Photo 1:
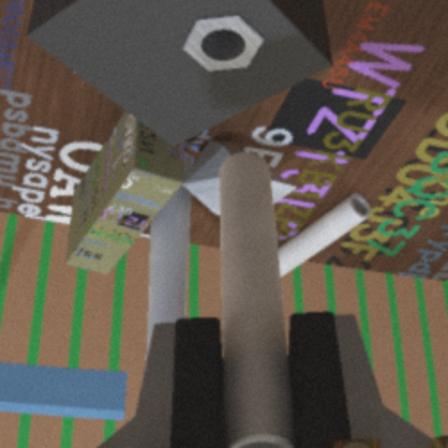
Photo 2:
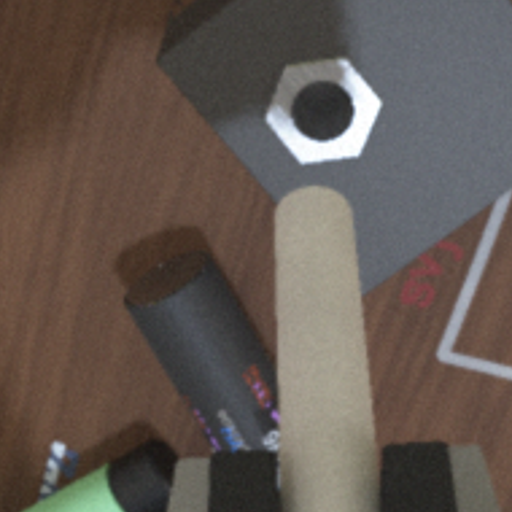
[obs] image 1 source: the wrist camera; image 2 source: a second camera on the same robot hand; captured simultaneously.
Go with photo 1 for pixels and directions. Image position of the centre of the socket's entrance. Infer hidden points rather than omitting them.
(223, 45)

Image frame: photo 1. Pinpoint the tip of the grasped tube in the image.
(244, 173)

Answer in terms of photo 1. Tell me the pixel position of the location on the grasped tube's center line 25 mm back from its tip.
(249, 251)

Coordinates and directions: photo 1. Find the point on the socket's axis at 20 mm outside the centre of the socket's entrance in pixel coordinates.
(224, 103)

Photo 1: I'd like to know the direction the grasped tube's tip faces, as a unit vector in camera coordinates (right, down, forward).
[0.04, -0.59, 0.81]

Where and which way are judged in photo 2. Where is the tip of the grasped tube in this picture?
(313, 217)

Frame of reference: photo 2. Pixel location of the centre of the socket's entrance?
(323, 111)

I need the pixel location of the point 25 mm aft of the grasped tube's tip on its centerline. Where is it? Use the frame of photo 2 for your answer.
(320, 335)

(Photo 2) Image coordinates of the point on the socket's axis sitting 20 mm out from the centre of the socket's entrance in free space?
(330, 146)

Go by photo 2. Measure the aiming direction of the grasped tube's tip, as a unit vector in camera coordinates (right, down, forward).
[0.04, -0.59, 0.81]

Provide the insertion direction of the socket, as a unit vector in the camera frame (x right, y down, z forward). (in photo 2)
[0.04, -0.35, 0.94]

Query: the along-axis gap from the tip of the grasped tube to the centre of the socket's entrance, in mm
43.2

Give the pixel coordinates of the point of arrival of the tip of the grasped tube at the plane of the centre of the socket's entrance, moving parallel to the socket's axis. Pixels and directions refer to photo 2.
(300, 129)

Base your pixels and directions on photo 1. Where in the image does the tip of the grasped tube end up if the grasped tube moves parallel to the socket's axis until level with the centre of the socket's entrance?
(239, 36)

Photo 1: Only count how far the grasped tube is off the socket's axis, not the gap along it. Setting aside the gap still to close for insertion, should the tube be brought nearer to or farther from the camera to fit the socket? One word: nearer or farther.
farther

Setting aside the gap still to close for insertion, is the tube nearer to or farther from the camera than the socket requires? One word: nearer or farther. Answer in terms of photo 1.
nearer

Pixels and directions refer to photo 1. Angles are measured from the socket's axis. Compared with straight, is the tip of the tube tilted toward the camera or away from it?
The tip is tilted 16° away from the camera.

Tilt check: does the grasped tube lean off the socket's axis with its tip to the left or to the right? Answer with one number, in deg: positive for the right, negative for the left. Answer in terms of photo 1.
-1

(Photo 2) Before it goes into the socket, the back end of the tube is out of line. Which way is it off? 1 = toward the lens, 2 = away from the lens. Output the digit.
2

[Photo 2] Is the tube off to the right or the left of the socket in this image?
The left
